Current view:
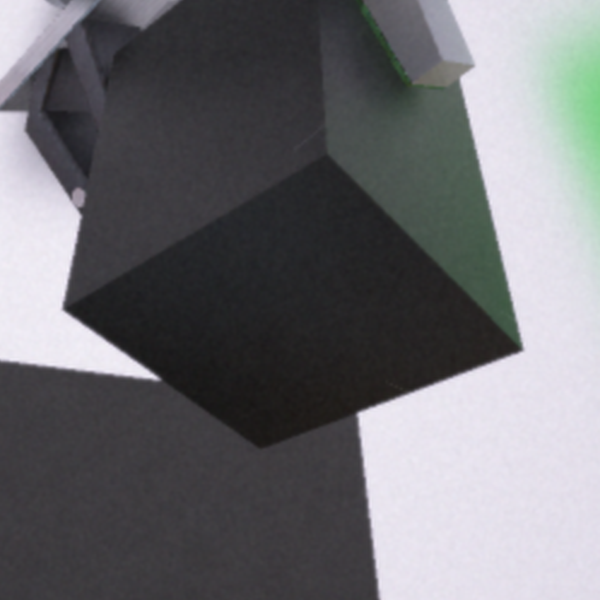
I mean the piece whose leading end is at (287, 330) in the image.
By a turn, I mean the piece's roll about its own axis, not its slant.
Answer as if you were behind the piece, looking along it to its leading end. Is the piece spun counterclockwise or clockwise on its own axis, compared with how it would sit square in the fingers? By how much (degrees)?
counterclockwise, 6°
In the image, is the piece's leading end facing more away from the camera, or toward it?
toward
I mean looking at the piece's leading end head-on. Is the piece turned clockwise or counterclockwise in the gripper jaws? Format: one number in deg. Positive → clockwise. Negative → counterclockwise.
6
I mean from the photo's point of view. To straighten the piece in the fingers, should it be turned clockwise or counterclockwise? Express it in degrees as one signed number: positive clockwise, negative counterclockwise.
-6
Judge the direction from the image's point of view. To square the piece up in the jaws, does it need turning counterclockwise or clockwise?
counterclockwise
